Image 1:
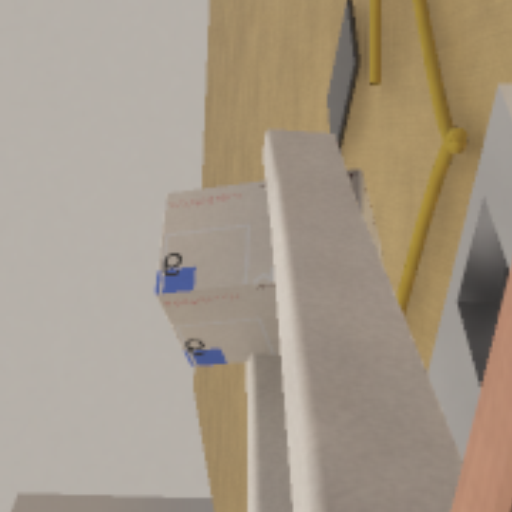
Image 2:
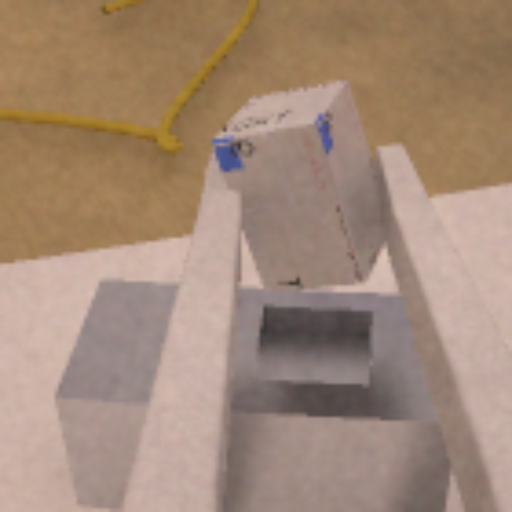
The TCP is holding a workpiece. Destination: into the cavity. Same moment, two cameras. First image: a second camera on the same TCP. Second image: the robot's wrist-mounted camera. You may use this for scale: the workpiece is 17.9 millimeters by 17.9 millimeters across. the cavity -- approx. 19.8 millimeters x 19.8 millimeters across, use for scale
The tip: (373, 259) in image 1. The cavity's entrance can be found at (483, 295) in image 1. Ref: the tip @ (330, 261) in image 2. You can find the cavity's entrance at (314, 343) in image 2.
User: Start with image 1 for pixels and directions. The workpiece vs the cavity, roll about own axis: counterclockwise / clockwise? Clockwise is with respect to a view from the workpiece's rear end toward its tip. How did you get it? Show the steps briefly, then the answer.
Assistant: Across its tip, its midline runs from (372, 209) to (375, 312)
Matched to the cavity, that would run from (374, 219) to (372, 302)
So it's rolled about 12° clockwise
Answer: Clockwise
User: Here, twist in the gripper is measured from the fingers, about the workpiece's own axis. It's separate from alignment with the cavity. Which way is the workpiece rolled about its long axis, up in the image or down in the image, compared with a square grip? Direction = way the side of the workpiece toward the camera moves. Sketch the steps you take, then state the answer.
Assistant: Across its tip, its midline runs from (372, 209) to (375, 312)
Square in the fingers, that would run from (376, 228) to (370, 293)
So it's rolled about 22° down in the image
Answer: Down
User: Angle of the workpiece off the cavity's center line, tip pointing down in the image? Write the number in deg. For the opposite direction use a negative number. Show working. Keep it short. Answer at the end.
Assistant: Tip at (373, 259)
20 mm back along its center line: (233, 274)
If it were straight, that would be at (229, 253)
The difference has a component of 20.2 px down in the image
At about 7.15 px/mm, that's 20.2 / 7.15 = 2.8 mm
Its rear end leans asin(2.8 / 20) = 8° that way, so its tip points up in the image
Answer: -8
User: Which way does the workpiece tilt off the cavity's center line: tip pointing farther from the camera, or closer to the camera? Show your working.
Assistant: If it were straight, the workpiece would be seen about 79° from end-on
It's seen about 96° from end-on
Its rear end leans 96 - 79 = 17° farther from the camera, so its tip points closer to the camera
Answer: Closer
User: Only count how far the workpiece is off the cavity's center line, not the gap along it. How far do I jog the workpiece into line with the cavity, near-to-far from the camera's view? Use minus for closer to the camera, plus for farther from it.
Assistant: -1.7 mm
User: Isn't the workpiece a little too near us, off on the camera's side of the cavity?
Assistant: No
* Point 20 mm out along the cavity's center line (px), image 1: (338, 290)
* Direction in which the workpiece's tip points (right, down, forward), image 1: [0.96, -0.12, -0.25]
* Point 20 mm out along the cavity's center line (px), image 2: (315, 250)
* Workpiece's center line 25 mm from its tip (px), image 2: (286, 127)
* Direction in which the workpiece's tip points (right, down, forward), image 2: [0.32, 0.89, 0.33]
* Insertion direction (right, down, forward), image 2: [0.04, 0.86, 0.51]
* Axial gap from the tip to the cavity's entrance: 15.0 mm
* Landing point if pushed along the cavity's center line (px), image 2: (329, 329)
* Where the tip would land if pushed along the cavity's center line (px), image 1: (481, 263)
